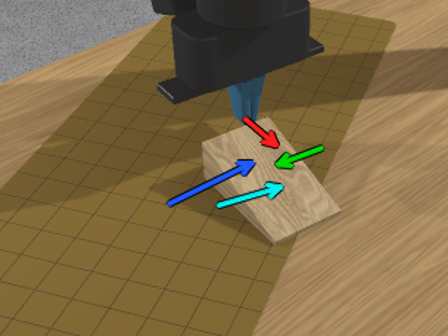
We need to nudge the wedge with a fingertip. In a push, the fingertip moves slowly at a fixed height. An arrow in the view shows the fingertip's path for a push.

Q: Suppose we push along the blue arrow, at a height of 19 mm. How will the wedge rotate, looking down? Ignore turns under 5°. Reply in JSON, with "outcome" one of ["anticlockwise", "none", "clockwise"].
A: {"outcome": "clockwise"}
